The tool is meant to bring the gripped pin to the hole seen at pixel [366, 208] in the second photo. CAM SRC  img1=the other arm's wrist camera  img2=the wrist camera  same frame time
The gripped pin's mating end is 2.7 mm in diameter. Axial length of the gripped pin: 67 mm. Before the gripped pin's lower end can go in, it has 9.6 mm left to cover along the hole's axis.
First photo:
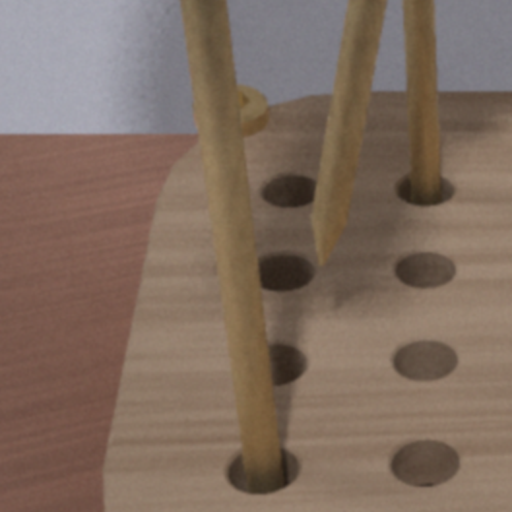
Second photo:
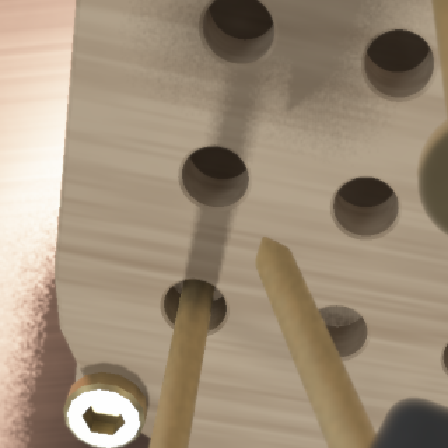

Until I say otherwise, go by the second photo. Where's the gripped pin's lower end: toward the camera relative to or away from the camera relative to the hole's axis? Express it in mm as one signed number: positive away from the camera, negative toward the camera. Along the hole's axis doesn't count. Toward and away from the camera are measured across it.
-1.9

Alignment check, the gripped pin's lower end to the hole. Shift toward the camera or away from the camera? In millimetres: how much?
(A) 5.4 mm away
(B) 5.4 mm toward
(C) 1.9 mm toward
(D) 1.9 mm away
D

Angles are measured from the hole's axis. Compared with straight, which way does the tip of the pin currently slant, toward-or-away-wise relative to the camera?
Away from the camera

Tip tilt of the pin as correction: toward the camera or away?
As correction, the tip should be tilted 6° toward the camera.

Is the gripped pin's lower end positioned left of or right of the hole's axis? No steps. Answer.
Left

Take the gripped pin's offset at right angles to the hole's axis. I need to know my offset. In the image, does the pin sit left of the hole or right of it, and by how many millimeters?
Left of it, 7.6 mm
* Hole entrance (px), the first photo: (425, 358)
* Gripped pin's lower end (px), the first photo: (321, 264)
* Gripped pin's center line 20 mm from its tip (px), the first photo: (361, 35)
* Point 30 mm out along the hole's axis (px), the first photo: (412, 48)
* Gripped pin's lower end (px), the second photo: (264, 238)
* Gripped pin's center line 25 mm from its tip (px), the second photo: (337, 407)
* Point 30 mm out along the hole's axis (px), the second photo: (368, 431)
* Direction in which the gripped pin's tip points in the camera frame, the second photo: [-0.27, -0.51, 0.82]
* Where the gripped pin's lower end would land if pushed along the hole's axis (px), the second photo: (271, 180)
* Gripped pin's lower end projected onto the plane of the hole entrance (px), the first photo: (329, 354)
